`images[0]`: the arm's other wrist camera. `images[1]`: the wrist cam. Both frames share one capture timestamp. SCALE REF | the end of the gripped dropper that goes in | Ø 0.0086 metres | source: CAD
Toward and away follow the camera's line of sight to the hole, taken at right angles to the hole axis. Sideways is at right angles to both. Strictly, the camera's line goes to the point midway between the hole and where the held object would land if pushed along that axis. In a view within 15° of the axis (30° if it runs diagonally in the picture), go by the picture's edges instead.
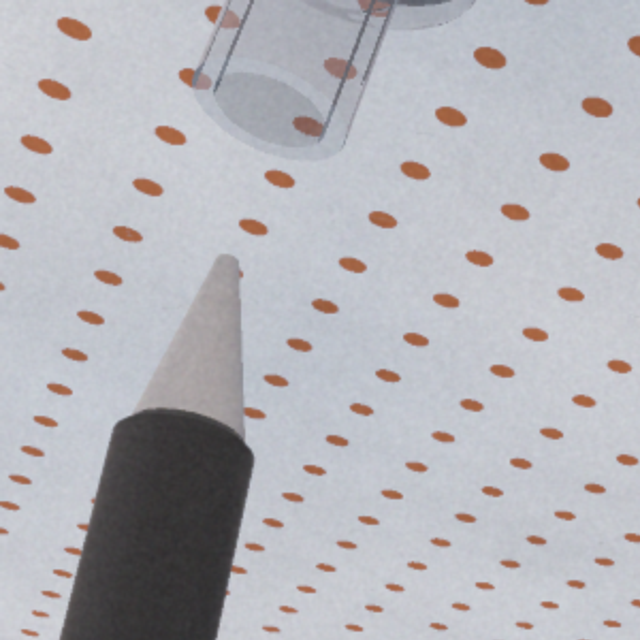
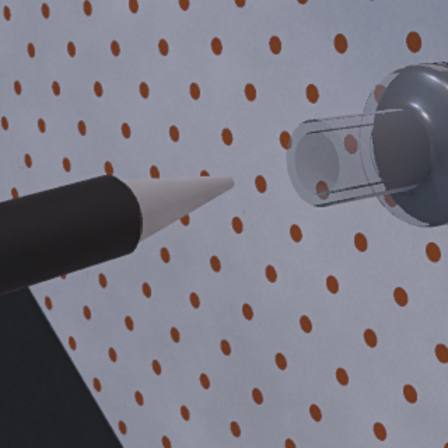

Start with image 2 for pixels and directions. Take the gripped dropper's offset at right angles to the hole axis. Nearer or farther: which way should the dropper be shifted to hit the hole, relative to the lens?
Nearer

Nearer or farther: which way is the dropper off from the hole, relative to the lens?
Farther

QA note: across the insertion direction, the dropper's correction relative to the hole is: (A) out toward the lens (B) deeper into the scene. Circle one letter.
A

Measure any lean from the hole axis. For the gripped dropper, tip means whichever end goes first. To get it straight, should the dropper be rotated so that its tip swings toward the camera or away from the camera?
Away from the camera

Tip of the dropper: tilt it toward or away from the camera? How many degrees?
Away, 4°

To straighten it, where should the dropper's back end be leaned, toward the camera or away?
It should be leaned toward the camera.

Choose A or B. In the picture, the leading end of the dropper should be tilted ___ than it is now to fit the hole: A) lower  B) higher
A

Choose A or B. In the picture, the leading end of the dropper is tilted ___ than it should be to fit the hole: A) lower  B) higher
B
